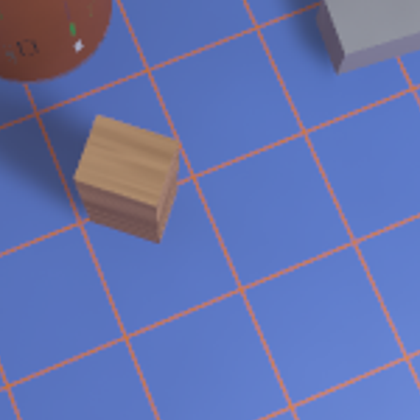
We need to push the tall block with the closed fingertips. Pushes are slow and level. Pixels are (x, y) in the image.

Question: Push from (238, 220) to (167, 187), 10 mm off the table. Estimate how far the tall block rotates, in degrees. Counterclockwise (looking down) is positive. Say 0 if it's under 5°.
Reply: 37
